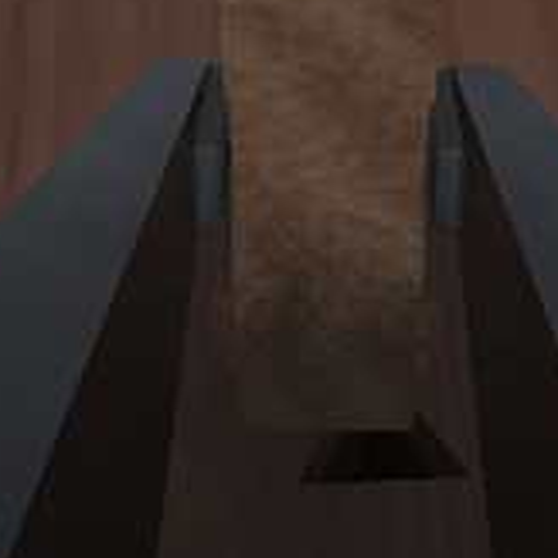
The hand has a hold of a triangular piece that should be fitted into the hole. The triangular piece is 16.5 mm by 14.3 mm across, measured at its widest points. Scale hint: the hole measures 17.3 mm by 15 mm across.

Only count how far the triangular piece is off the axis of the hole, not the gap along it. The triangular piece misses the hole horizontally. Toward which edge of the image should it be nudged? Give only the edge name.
right
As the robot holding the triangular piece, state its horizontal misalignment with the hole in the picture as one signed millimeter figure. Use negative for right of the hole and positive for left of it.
+5 mm
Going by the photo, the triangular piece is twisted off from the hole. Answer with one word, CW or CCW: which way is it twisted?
CW
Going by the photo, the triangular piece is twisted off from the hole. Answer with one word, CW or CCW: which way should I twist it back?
CCW
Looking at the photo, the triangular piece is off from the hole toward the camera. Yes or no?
No
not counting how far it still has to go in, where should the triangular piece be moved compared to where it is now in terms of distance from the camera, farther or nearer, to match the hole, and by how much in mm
nearer, 1 mm
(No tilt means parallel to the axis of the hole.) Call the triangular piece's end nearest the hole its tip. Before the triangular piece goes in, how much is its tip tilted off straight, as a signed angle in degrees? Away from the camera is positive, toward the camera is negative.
-3°
